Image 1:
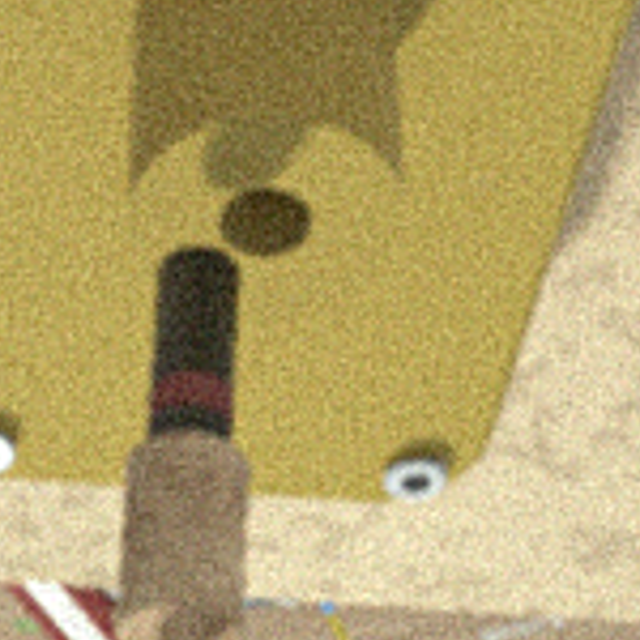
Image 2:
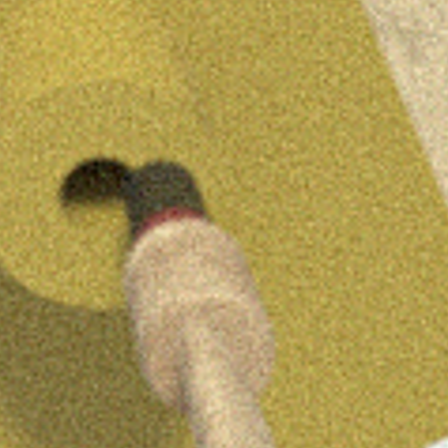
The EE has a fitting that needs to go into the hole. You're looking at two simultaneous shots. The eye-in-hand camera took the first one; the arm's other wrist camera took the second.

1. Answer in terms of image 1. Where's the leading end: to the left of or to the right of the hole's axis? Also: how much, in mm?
Left, 4 mm
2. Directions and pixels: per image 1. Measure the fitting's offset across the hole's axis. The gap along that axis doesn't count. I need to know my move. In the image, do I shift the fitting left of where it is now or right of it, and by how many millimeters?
Right of it, 4 mm
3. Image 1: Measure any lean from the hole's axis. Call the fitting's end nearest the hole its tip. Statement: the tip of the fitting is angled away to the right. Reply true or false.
true
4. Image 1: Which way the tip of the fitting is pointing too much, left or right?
It points too much to the right.
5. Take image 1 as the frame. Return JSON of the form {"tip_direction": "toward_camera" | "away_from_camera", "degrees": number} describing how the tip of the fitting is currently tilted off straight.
{"tip_direction": "toward_camera", "degrees": 5}
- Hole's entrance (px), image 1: (265, 223)
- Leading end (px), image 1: (198, 271)
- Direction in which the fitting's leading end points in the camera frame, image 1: [0.07, -0.89, 0.45]
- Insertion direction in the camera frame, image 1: [0.04, -0.85, 0.53]
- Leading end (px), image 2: (160, 194)
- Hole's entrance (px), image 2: (101, 195)
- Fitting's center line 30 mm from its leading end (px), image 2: (222, 399)
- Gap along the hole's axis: 4 mm
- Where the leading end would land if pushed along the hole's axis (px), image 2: (154, 168)
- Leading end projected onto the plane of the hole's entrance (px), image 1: (198, 222)
